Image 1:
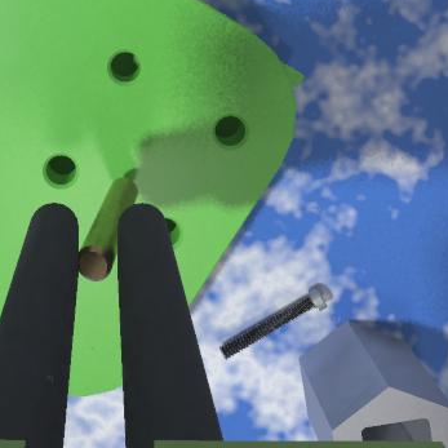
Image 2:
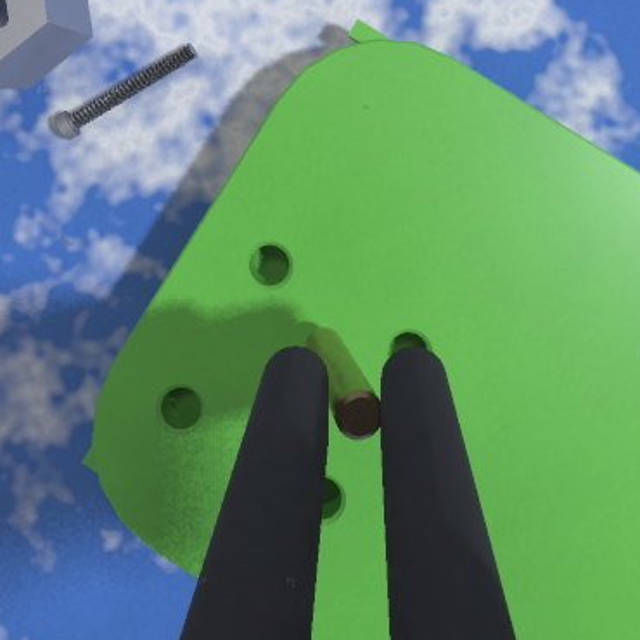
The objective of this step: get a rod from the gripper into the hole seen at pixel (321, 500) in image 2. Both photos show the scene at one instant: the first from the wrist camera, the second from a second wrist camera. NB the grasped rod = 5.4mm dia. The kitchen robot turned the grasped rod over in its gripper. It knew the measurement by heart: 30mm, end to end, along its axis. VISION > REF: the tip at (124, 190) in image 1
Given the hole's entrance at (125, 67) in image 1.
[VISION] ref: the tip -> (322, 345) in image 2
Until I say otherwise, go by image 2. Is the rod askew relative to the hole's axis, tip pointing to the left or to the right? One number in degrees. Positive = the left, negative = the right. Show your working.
Tip at (322, 345)
20 mm back along its center line: (346, 389)
If it were straight, that would be at (315, 388)
The difference has a component of 30.2 px to the right
At about 8.36 px/mm, that's 30.2 / 8.36 = 3.6 mm
Its rear end leans asin(3.6 / 20) = 10° that way, so its tip points to the left
=> 10

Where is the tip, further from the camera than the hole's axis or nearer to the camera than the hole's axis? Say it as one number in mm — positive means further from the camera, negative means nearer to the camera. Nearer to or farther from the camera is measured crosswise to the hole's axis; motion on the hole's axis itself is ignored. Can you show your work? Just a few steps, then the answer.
Tip at (322, 345), hole at (321, 500)
Gap along the axis ≈ 4.1 mm
Pushed straight in, it lands at (324, 338)
Its miss has a component of 160.5 px nearer to the camera
Scale that way ≈ 7.09 px/mm
Offset = 160.5 / 7.09 = 22.6 mm
=> -22.6
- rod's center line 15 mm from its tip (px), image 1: (110, 223)
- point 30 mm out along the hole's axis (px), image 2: (308, 617)
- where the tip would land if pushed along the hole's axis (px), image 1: (123, 182)

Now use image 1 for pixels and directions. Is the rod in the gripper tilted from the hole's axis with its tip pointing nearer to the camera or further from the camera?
further

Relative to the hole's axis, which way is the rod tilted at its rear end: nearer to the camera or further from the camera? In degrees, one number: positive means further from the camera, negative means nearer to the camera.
-2
